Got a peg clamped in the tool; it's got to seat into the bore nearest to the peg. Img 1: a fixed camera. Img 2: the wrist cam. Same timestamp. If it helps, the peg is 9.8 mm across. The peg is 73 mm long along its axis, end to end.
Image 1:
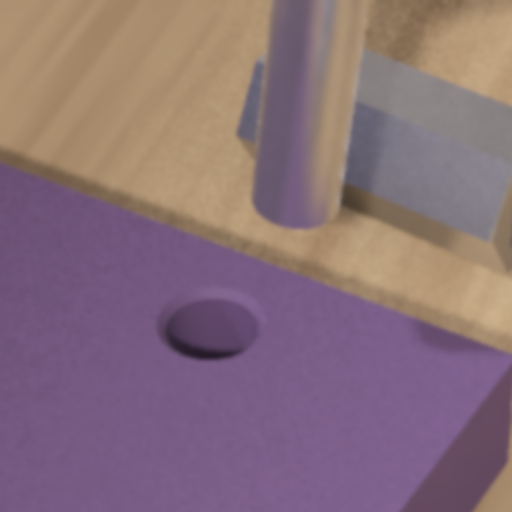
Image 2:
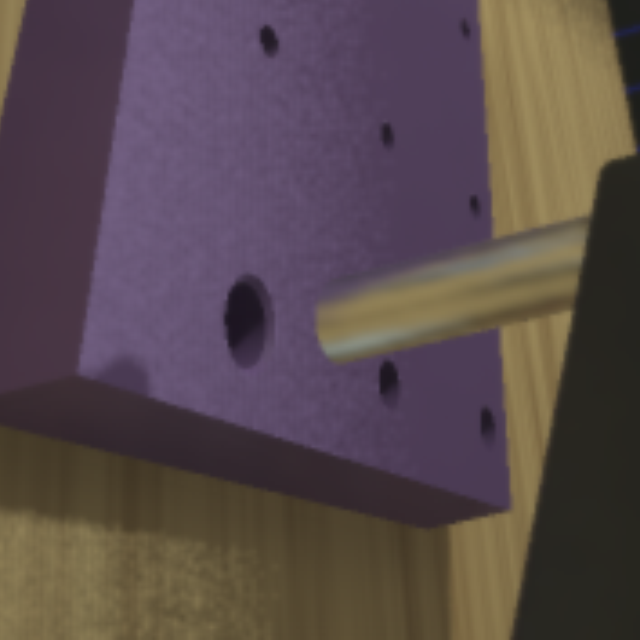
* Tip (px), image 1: [295, 200]
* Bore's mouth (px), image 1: [211, 323]
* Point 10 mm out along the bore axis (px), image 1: [206, 256]
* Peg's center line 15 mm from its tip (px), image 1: [309, 88]
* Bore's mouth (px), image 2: [251, 323]
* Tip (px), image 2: [338, 320]
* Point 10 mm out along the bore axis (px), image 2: [318, 306]
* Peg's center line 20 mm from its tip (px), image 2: [479, 286]
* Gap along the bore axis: 18 mm
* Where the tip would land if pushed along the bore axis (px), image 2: [212, 352]
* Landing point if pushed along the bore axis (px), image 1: [298, 320]
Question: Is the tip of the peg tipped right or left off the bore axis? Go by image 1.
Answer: Left
